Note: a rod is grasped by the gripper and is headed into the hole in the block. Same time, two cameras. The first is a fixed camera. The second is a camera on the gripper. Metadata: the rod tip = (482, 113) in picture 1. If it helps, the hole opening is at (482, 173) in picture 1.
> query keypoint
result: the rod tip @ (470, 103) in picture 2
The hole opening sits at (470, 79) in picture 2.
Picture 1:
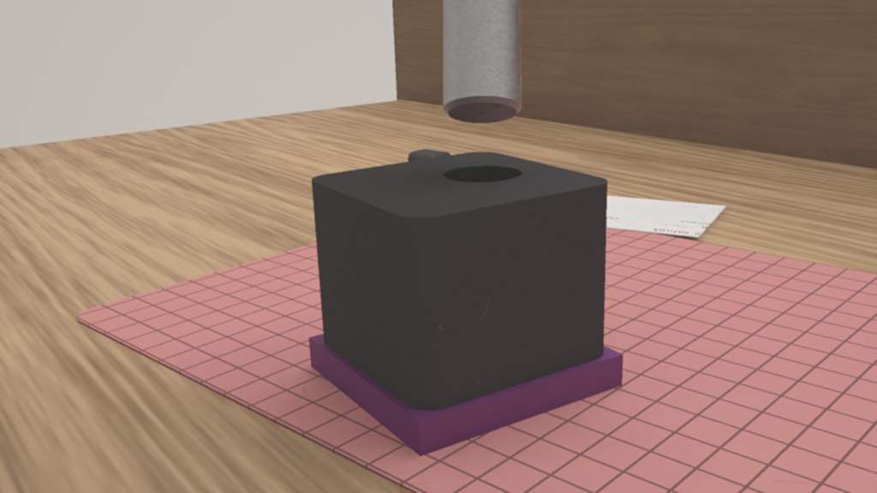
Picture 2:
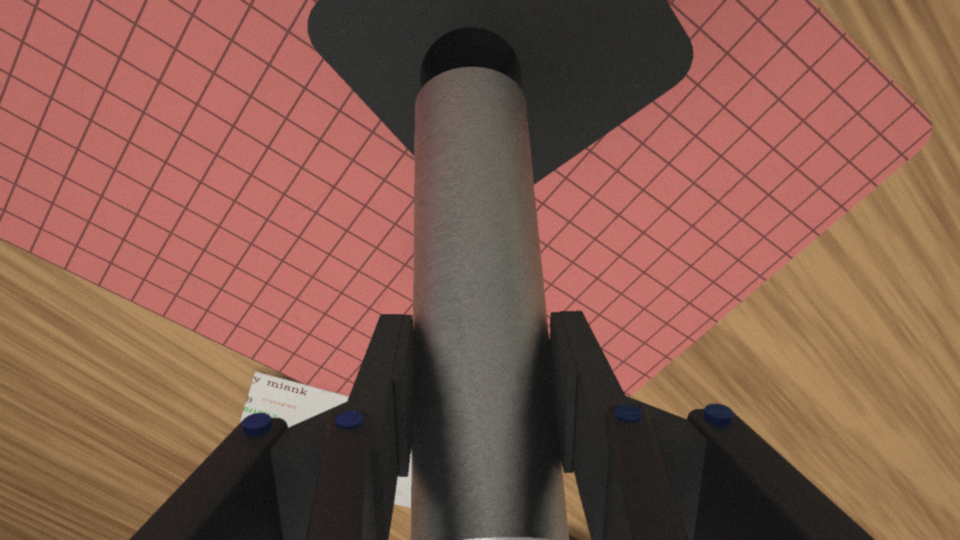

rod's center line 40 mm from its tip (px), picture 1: (481, 19)
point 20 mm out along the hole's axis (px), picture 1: (481, 125)
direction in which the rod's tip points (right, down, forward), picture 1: [0.00, 0.99, -0.15]
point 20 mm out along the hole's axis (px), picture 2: (471, 101)
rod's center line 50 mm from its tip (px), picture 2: (476, 251)
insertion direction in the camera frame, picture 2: [-0.03, -0.56, 0.83]
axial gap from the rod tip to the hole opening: 25.1 mm
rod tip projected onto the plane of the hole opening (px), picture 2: (469, 75)
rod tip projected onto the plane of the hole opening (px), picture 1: (483, 174)
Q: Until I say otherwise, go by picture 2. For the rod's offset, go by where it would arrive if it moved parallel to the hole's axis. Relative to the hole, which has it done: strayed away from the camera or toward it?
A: toward
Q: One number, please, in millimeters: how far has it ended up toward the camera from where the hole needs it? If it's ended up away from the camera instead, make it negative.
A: +1.2 mm
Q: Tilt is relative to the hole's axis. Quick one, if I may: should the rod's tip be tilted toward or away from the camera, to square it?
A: Away
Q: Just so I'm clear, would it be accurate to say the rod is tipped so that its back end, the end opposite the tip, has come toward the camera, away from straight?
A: No
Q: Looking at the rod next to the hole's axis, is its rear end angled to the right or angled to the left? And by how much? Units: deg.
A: 0 deg
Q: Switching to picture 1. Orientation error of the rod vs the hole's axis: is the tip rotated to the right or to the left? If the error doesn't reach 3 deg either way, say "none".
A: none
